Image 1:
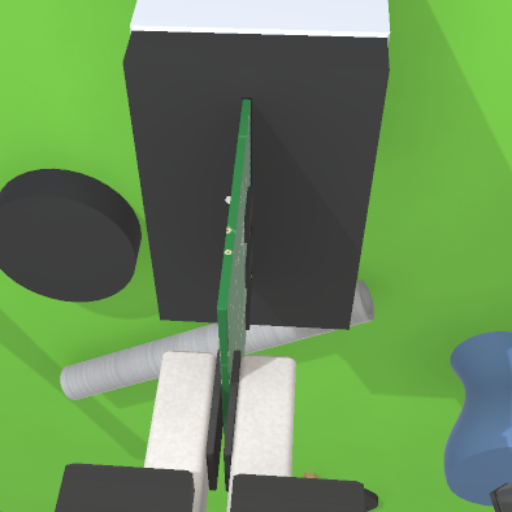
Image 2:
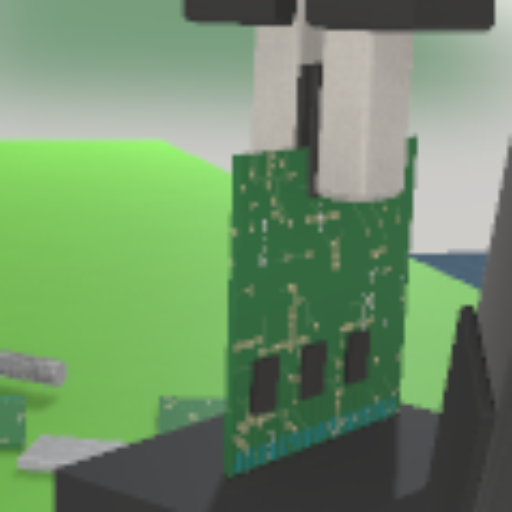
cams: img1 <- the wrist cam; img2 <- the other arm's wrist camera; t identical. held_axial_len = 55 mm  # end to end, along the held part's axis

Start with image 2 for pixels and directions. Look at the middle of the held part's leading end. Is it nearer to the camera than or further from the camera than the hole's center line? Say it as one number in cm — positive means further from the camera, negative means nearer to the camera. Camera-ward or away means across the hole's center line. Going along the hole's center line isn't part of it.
0.00
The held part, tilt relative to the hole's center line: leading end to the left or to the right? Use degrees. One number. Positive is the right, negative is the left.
0
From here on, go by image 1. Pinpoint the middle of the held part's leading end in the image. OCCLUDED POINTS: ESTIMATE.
(247, 200)
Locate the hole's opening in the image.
(247, 200)
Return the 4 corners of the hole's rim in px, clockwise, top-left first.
(241, 98), (251, 98), (251, 280), (243, 279)
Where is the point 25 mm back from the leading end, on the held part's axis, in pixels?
(238, 283)
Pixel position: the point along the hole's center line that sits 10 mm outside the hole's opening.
(244, 231)
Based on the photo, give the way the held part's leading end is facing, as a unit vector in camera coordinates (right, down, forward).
[0.08, -0.79, 0.60]
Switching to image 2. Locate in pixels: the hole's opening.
(316, 442)
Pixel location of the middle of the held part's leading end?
(317, 442)
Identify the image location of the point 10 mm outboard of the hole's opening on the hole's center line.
(319, 390)
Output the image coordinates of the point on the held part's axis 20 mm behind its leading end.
(322, 337)
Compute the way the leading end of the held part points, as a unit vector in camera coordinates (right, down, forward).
[-0.03, 0.96, 0.27]
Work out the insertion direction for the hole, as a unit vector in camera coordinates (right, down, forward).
[-0.03, 0.96, 0.27]
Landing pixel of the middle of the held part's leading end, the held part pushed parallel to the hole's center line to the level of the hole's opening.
(317, 442)
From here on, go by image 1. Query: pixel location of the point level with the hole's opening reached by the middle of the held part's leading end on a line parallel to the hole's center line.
(247, 200)
